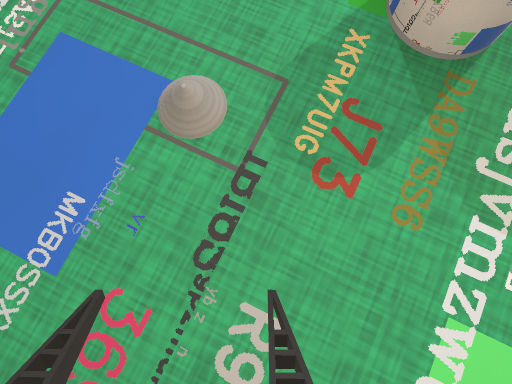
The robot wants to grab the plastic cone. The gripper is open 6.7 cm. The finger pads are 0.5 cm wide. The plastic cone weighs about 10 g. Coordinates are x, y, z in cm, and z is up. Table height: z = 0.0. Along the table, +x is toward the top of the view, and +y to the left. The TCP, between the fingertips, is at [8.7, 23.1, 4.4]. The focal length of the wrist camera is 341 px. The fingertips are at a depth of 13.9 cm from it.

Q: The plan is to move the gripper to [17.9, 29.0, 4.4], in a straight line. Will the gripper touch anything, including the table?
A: No.

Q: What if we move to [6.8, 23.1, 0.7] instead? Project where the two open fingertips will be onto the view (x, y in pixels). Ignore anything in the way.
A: [133, 330] and [267, 330]
